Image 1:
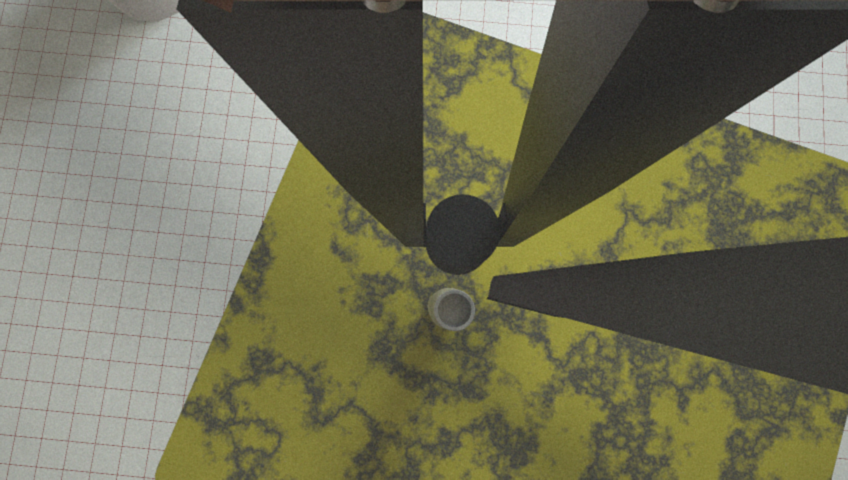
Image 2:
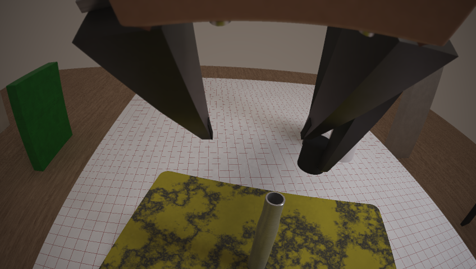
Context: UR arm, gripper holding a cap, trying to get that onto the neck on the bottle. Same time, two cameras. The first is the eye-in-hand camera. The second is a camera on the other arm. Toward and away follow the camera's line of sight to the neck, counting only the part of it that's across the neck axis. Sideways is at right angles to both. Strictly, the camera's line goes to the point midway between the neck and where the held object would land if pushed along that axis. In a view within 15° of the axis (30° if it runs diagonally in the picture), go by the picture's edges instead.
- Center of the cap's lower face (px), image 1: [457, 242]
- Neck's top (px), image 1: [454, 310]
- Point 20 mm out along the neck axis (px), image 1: [457, 311]
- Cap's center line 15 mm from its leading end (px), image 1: [460, 235]
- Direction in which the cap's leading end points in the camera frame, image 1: [0.00, 0.17, 0.98]
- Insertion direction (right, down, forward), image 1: [0.00, 0.13, 0.99]
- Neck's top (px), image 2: [275, 198]
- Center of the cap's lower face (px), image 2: [310, 165]
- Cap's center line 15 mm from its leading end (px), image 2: [315, 151]
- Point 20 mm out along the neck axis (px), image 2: [279, 182]
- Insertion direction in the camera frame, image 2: [-0.09, 0.86, 0.51]
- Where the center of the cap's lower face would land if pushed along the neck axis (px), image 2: [301, 194]
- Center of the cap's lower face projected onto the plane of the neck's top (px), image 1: [452, 252]
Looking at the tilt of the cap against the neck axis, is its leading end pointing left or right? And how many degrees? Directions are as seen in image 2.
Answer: 2° left
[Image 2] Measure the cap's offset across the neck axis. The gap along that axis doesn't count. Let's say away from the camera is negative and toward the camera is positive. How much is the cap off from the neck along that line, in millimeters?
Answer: -14.6 mm
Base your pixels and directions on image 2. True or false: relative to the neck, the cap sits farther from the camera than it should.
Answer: True
